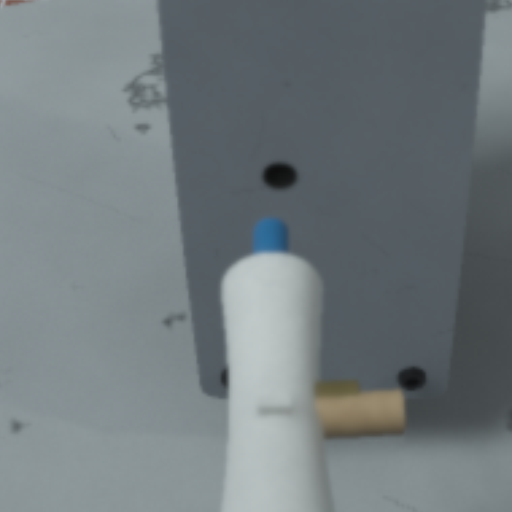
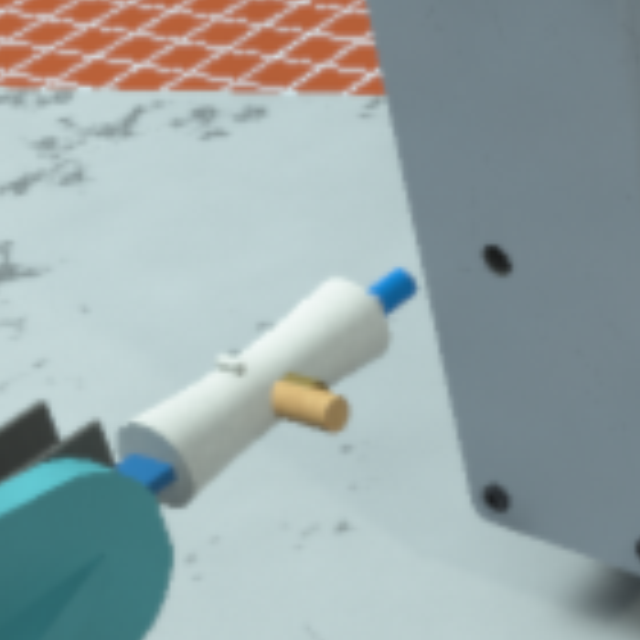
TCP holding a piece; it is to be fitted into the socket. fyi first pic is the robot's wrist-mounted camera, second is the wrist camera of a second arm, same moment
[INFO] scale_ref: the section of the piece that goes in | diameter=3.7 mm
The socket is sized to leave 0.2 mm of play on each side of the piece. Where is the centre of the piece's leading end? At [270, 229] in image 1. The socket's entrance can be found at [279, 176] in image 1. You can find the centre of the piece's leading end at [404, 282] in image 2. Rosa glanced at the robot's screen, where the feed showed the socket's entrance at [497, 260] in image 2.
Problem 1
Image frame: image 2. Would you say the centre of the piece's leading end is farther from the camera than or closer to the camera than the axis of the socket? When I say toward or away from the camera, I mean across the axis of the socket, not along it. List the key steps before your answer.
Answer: Image 2: tip at [404, 282], socket at [497, 260]
Image 1: tip at [270, 229], socket at [279, 176]
Let g be the gap along the axis, d the offset away from image 2's camera, and s the offset downward in image 2
s ≈ -4.2 mm
In image 2 it looks 10.3 mm out along the axis: 0.77 g + 0.64 d + 0.01 s = 10.3
In image 1 it looks -0.6 mm across the axis (right is positive): -0.75 d + 0.66 s = -0.6
Solving: g = 15.8 mm, d = -2.9 mm
=> closer
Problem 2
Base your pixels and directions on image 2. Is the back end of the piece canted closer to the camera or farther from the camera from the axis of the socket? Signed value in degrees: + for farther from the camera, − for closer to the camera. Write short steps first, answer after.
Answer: If it were straight, the piece would be seen about 53° from end-on
It's seen about 49° from end-on
Its back end leans 53 - 49 = 4° closer to the camera, so its tip points farther from the camera
=> -4
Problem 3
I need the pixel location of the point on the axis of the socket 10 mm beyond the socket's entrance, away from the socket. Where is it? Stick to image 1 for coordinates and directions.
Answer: [276, 229]
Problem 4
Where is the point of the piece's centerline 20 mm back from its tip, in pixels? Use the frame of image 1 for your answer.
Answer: [274, 363]
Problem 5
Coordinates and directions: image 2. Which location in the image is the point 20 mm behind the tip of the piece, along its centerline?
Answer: [296, 362]
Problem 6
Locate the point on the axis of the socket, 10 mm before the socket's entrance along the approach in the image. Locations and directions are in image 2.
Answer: [445, 297]
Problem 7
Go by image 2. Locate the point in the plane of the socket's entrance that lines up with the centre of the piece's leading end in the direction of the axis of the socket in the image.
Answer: [488, 223]
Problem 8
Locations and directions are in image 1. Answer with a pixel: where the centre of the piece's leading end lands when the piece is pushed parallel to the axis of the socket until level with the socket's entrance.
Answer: [276, 144]
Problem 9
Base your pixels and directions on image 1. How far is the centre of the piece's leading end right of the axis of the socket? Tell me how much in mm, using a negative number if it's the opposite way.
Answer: -0.7
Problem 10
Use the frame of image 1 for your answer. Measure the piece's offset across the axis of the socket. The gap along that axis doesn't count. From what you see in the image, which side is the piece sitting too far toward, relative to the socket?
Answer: The left
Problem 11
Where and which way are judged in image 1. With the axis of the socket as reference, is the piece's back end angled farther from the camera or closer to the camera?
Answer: closer
